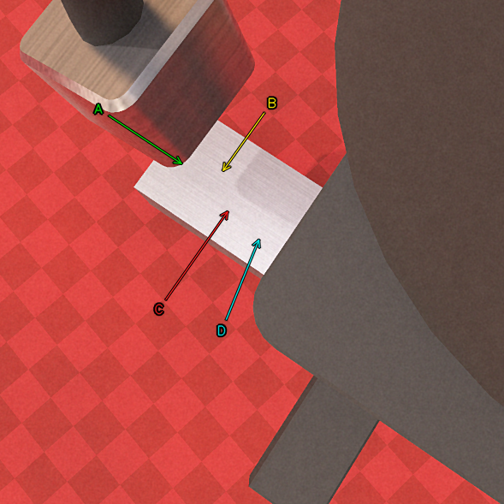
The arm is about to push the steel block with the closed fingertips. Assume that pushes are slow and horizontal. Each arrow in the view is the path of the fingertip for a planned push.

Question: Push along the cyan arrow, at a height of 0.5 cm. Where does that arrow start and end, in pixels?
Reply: From (226, 319) to (258, 239)

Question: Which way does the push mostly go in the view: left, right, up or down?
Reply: up

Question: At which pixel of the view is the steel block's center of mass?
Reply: (234, 199)

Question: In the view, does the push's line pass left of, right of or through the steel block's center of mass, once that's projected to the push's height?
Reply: Right of it

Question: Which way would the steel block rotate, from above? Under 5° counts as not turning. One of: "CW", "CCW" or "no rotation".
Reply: CCW
